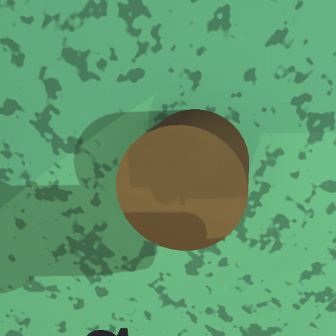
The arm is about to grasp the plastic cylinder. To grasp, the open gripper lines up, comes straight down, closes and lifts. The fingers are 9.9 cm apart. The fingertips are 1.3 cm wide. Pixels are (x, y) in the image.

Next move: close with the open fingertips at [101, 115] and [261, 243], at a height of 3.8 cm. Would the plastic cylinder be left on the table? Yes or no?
No
